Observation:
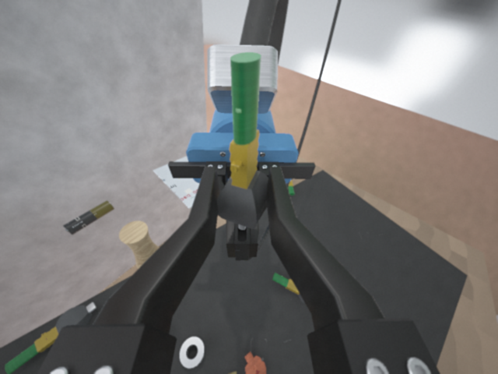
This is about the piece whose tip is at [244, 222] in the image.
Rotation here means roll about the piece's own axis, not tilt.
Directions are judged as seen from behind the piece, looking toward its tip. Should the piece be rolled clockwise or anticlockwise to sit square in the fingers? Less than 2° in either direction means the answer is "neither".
Anticlockwise

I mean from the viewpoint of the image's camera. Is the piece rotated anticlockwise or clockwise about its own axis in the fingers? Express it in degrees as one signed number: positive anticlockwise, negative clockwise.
-21
